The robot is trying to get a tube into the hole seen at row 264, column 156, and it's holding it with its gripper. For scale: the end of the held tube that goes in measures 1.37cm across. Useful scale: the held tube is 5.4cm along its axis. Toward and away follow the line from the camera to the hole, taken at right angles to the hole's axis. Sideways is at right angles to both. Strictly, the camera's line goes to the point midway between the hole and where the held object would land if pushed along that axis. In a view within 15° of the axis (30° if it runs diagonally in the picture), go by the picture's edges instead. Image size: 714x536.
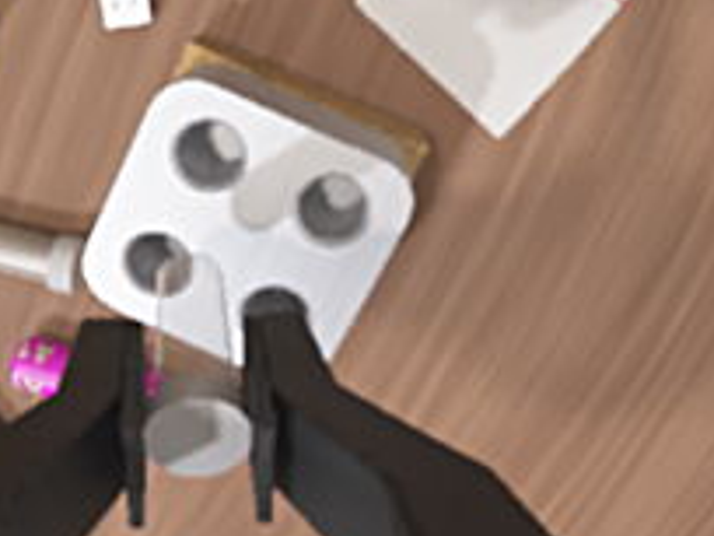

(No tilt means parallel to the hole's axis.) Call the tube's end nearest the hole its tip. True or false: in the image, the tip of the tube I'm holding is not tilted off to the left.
False
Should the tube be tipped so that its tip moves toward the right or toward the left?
Its tip should move toward the right.
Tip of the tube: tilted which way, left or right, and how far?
13.3° to the left
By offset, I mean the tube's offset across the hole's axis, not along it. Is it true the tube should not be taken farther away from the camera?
No
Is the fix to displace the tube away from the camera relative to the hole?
Yes
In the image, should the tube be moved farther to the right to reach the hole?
No
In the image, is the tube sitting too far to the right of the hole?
Yes
